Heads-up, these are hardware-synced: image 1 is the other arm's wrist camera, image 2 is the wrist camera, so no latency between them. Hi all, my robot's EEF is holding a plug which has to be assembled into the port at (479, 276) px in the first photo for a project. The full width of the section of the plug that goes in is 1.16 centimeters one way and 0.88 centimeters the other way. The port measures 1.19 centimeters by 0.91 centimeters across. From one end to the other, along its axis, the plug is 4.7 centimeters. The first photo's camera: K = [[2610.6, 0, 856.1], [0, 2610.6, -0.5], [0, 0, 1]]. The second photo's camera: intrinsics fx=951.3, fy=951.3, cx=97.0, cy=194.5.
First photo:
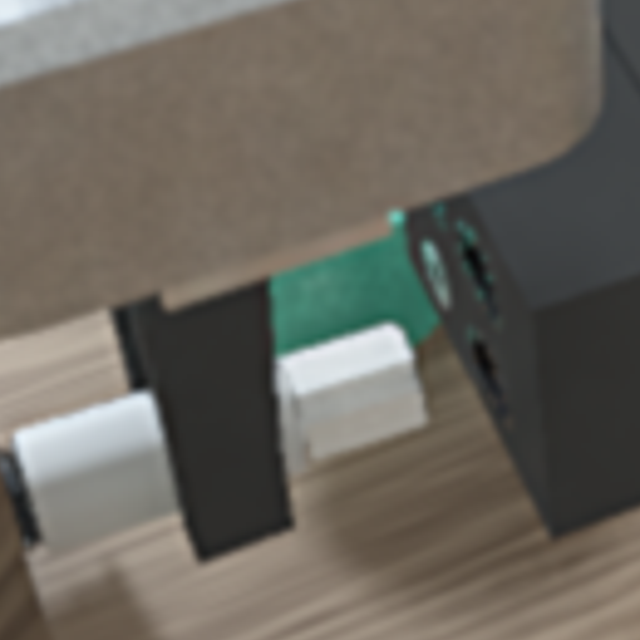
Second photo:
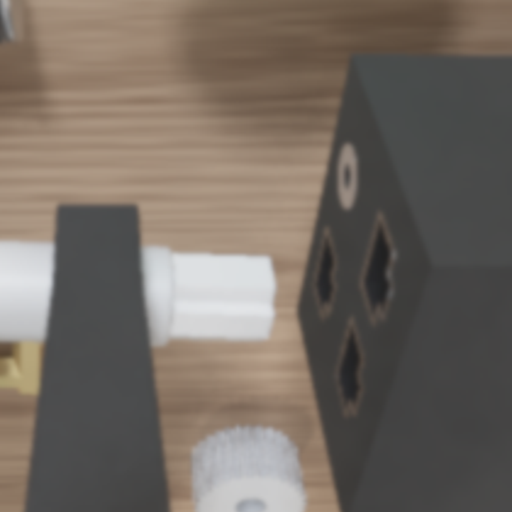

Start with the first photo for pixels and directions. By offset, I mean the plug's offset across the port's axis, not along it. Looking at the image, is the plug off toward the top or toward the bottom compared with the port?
It's off toward the bottom of the image.

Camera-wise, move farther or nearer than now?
Nearer

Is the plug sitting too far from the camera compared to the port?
Yes

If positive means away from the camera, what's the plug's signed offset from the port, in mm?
+10 mm

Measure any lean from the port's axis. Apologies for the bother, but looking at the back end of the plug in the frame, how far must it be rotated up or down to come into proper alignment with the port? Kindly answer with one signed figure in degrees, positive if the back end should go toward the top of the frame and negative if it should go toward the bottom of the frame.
-2°

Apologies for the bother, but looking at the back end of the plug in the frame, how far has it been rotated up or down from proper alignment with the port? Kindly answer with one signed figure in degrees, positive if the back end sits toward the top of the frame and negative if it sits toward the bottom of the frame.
+2°

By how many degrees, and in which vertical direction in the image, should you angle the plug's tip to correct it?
2° up
